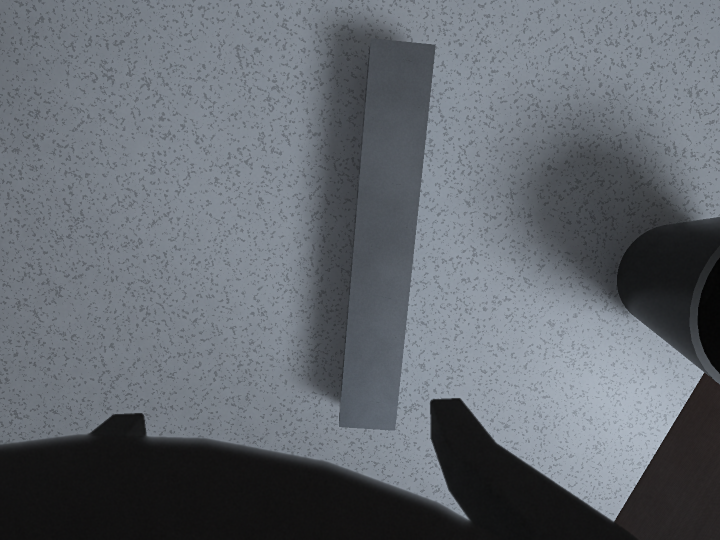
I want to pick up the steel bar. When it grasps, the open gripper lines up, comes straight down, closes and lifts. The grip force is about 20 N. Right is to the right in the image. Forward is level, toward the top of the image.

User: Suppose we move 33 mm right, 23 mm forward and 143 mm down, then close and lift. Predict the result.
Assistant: The fingers miss it, and close on air.

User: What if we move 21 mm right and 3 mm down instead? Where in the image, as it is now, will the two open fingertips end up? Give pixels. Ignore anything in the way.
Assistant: (252, 424) and (523, 411)

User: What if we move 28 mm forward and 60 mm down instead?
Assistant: (218, 260) and (399, 253)

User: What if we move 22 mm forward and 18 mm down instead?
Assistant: (171, 312) and (419, 301)

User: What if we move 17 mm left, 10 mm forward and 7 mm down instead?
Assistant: (80, 374) and (351, 362)

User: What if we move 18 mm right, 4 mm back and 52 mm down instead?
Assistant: (271, 360) and (454, 352)

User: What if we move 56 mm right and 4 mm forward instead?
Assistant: (413, 413) and (690, 400)

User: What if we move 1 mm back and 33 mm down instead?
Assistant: (197, 377) and (409, 367)
